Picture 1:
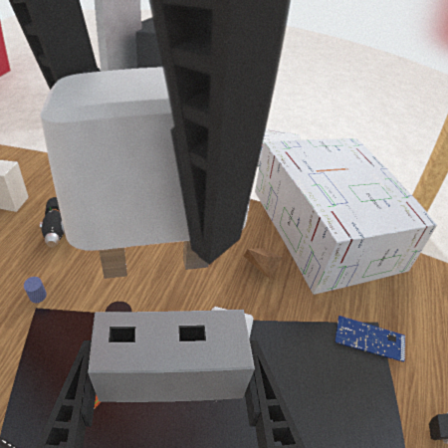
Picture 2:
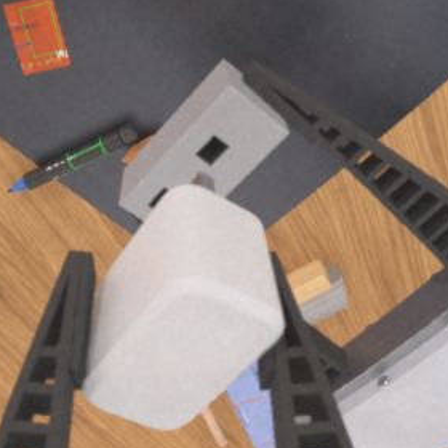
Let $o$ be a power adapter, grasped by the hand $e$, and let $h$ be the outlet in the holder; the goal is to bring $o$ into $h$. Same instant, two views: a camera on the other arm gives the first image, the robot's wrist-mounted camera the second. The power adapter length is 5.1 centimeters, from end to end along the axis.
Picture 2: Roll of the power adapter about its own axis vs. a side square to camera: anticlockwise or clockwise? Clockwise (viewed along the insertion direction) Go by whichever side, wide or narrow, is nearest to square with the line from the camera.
Clockwise
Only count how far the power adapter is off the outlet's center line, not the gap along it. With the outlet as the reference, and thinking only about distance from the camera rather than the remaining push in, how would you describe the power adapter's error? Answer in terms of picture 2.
Closer to the camera than the target
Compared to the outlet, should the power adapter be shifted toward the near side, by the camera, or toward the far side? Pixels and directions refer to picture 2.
Toward the far side, 3 mm.
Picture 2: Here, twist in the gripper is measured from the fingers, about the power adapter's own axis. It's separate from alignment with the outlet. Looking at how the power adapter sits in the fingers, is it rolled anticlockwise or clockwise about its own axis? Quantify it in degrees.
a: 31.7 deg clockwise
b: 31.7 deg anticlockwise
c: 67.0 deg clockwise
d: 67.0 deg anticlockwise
a
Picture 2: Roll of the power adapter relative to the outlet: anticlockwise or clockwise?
Anticlockwise
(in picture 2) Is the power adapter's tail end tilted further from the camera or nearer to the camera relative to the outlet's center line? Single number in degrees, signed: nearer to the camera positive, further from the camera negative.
-0.3
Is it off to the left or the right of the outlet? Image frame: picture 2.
left
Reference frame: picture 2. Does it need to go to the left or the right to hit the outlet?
right
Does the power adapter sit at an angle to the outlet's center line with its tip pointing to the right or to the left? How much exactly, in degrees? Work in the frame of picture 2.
0.3 deg left
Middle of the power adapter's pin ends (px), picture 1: (155, 268)
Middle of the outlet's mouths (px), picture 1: (157, 334)
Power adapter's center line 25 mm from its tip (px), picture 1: (153, 192)
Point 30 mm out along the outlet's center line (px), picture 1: (154, 266)
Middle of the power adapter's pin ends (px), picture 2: (175, 214)
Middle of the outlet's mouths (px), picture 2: (187, 176)
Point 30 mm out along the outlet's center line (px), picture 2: (190, 238)
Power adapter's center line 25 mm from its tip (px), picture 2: (176, 279)
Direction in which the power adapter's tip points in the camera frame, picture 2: [-0.01, -0.46, 0.89]
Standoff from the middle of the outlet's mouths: 24 mm
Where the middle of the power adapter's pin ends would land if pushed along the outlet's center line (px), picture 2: (175, 167)
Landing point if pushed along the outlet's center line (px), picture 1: (157, 321)
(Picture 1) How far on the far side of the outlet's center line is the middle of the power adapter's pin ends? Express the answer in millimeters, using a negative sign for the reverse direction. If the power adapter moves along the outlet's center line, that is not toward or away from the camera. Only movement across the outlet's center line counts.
5
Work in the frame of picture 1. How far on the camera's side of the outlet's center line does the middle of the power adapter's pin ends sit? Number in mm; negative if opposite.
-5
